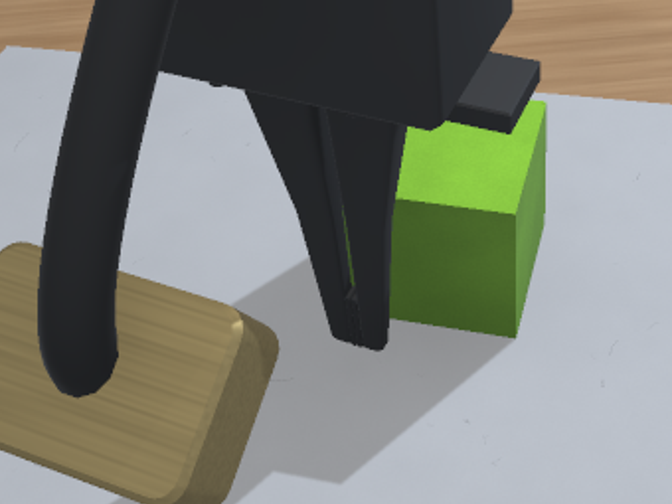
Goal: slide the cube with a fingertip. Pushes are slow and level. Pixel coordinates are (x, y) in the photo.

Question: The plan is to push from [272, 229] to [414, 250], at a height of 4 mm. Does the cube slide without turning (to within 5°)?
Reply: Yes.
